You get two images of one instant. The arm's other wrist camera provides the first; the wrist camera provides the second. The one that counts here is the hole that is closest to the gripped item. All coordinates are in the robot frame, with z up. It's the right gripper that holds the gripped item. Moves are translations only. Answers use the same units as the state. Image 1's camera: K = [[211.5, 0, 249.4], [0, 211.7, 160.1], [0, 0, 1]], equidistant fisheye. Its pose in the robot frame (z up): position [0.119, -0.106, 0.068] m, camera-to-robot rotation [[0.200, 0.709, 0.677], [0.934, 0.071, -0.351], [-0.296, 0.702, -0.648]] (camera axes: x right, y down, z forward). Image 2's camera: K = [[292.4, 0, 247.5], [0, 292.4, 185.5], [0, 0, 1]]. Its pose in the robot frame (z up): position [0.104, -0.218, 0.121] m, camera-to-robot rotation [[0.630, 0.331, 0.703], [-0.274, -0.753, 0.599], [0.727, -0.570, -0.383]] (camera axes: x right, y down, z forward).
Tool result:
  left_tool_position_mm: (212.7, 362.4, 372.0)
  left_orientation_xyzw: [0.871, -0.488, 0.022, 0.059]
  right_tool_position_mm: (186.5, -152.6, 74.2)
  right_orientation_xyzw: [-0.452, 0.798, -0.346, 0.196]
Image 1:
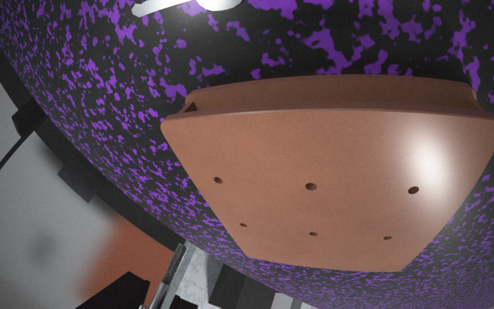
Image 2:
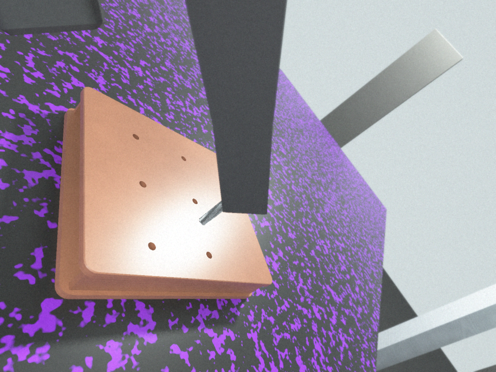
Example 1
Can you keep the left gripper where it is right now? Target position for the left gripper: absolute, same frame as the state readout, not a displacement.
(212.7, 362.4, 372.0)
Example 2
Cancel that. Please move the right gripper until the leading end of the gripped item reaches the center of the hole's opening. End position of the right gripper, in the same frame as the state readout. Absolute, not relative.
(182.6, -149.1, 45.4)
